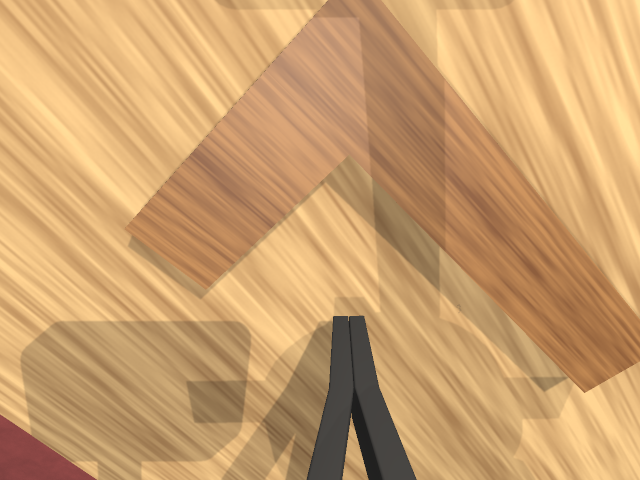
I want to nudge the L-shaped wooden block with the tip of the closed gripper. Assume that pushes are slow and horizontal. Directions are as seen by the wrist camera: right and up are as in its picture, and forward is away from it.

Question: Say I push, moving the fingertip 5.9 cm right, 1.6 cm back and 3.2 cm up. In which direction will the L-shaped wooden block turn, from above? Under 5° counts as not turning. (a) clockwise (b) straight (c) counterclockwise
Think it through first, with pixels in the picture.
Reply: The push goes from (347, 333) to (553, 235).
In the picture, it goes mostly right.
The center of mass is at (420, 211).
The push's line passes below the center of mass.
Pushing right, below the center of mass, turns it counterclockwise.
Answer: c

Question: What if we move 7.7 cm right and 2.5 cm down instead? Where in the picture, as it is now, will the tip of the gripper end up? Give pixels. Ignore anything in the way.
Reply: (582, 409)
